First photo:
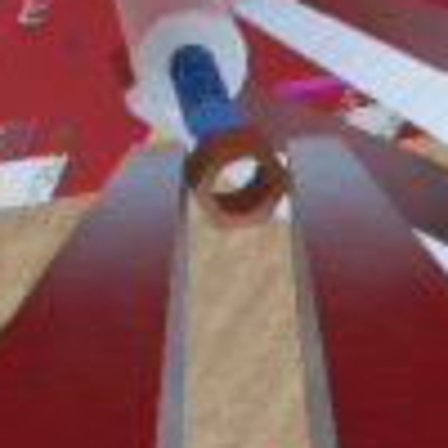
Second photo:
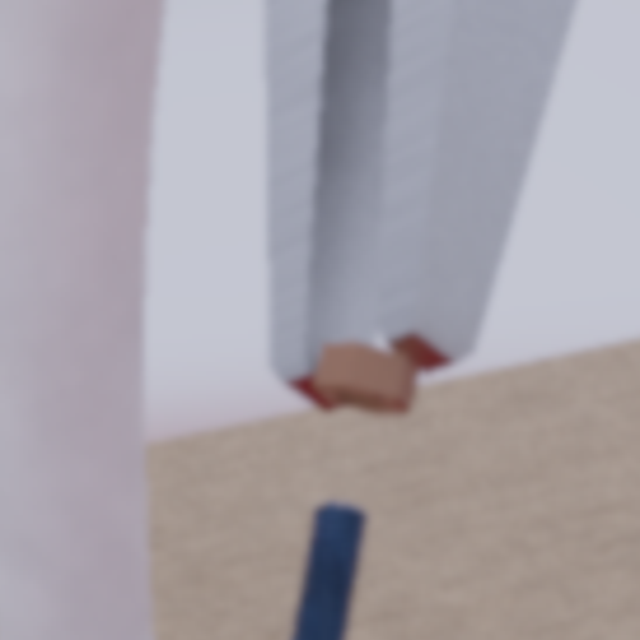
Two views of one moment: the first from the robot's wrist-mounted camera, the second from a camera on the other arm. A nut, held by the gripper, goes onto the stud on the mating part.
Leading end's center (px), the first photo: [227, 165]
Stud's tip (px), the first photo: [211, 122]
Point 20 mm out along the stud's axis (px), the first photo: [237, 192]
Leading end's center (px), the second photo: [361, 402]
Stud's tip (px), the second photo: [341, 511]
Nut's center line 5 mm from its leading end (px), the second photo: [372, 357]
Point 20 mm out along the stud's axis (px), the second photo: [372, 342]
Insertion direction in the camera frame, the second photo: [-0.18, 0.95, -0.27]
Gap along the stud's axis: 12.9 mm
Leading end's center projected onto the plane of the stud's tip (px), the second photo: [341, 511]
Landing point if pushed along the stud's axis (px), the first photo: [211, 122]
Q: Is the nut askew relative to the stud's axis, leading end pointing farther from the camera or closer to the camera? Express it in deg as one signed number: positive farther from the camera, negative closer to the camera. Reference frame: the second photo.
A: 11
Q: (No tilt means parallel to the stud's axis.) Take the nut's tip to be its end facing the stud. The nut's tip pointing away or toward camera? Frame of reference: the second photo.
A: away
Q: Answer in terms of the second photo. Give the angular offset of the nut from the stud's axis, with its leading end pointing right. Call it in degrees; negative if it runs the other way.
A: -3
